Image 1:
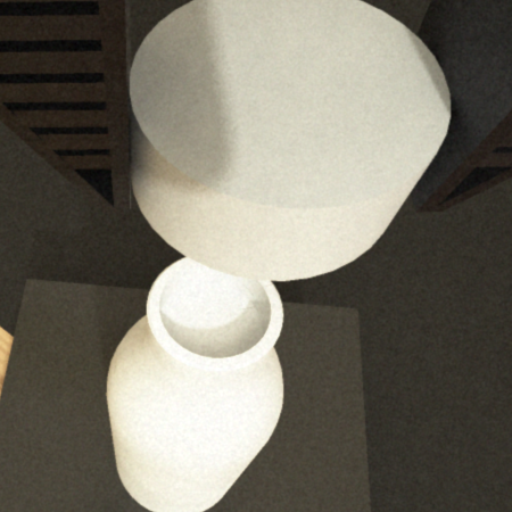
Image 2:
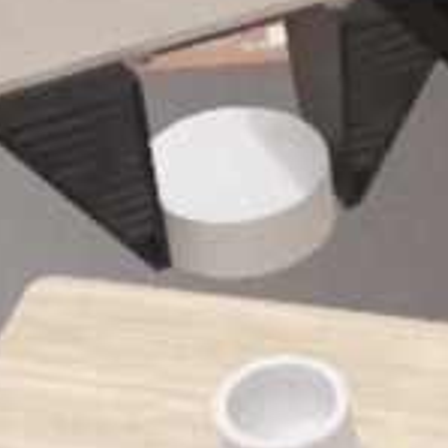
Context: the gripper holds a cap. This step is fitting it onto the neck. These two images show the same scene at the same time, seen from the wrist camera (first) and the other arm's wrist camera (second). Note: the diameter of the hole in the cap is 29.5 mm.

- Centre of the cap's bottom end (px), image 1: (261, 170)
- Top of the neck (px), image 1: (214, 307)
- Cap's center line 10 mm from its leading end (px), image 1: (280, 105)
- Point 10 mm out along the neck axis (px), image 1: (221, 281)
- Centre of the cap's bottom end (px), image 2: (243, 219)
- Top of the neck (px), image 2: (281, 401)
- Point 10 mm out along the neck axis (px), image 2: (275, 365)
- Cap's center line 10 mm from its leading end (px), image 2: (235, 175)
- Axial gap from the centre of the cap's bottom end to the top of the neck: 43.3 mm
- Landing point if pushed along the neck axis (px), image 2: (272, 388)
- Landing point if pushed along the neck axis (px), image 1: (216, 326)
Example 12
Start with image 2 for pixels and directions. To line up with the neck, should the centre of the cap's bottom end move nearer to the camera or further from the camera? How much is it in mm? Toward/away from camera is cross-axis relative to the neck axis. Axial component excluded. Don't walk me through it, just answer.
4.3 mm nearer
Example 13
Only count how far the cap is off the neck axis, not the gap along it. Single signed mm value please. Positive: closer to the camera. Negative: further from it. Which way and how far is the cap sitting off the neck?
-4.3
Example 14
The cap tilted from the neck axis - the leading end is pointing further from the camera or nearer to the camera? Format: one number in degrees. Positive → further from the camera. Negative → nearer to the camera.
0
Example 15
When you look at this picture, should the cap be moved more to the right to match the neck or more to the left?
right
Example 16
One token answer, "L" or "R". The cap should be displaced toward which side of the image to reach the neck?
R
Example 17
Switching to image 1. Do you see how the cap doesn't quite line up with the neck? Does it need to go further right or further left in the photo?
It needs to go further left.
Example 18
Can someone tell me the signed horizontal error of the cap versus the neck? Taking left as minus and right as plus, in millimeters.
+1.3 mm
